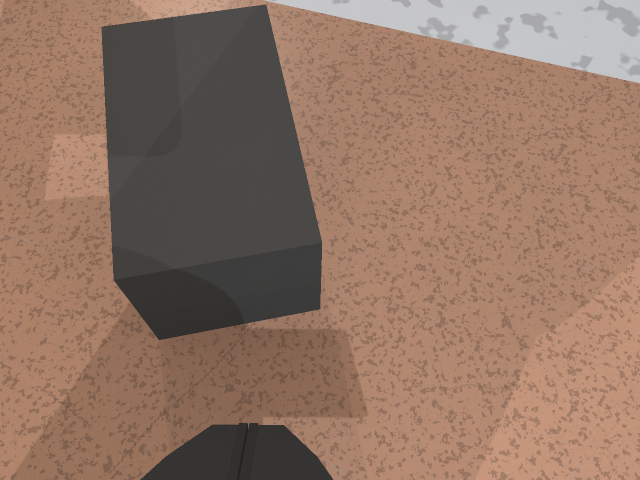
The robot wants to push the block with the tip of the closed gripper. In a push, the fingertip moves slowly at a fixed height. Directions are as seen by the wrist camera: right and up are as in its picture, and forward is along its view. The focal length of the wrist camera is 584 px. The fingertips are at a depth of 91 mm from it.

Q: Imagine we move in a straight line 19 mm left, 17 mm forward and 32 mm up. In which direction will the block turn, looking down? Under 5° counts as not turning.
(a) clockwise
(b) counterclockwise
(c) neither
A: a

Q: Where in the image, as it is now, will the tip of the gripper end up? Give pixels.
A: (155, 239)

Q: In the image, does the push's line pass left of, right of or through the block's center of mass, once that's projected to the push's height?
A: Left of it
